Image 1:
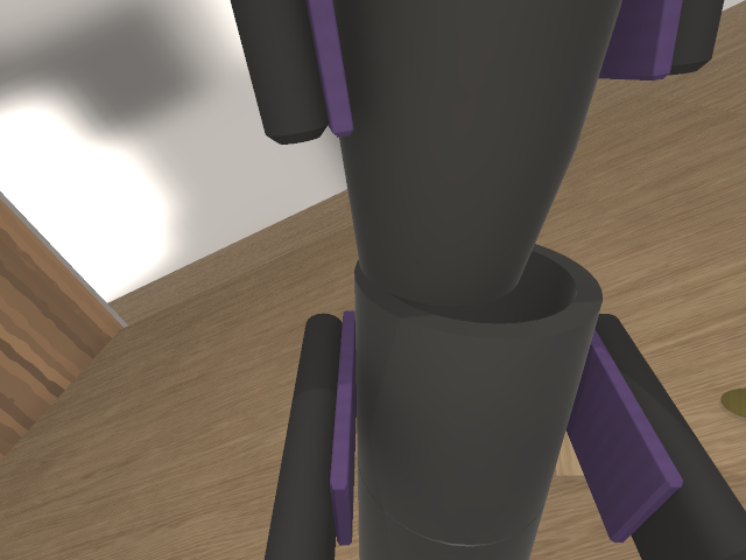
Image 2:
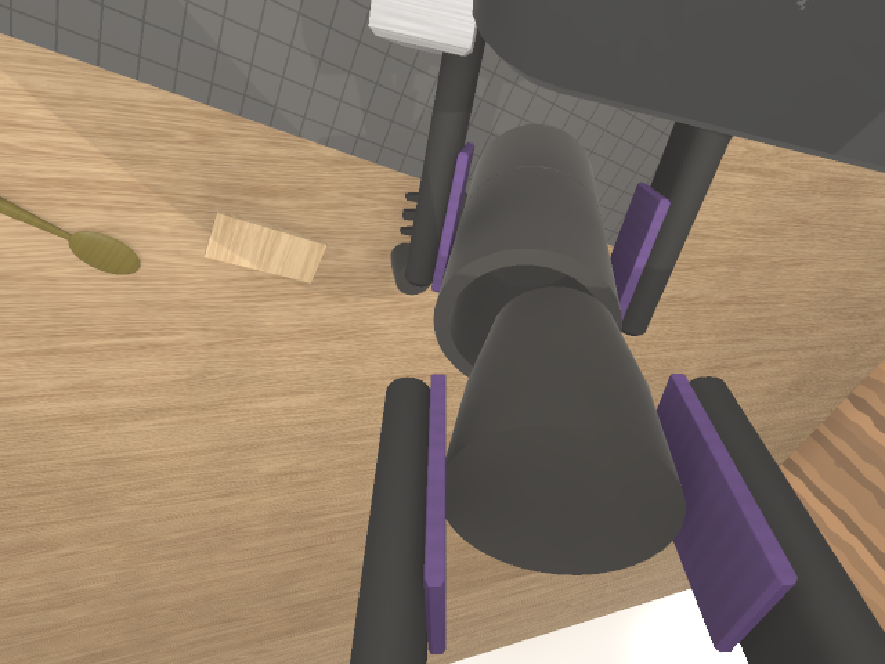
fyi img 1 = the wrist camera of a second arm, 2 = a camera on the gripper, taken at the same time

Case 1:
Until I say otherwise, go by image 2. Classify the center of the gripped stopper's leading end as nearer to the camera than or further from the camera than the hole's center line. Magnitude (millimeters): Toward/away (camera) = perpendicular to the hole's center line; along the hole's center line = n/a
Further, 0.9 mm

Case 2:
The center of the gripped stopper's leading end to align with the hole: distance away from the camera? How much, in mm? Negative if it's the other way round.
-0.9

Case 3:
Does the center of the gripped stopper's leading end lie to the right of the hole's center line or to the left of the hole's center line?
Right

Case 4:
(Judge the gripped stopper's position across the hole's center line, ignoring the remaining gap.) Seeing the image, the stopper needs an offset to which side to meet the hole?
The left

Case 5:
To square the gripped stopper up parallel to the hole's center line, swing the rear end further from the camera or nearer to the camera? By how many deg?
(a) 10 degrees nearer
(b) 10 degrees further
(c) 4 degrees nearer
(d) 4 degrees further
d
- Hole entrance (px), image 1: (472, 271)
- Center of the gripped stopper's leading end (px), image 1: (438, 262)
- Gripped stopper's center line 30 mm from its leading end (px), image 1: (466, 18)
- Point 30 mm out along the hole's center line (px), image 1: (500, 37)
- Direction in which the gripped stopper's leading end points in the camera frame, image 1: [-0.03, 0.87, 0.49]
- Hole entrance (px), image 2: (524, 330)
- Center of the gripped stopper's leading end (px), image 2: (553, 340)
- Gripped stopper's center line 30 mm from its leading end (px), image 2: (555, 472)
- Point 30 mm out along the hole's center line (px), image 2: (517, 464)
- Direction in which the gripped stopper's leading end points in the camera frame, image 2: [0.16, -0.57, 0.81]
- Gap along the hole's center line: 1.7 mm
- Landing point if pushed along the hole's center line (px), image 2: (552, 334)
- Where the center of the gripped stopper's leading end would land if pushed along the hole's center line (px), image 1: (437, 272)

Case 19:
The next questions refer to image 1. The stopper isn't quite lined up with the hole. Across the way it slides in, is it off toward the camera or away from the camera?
toward
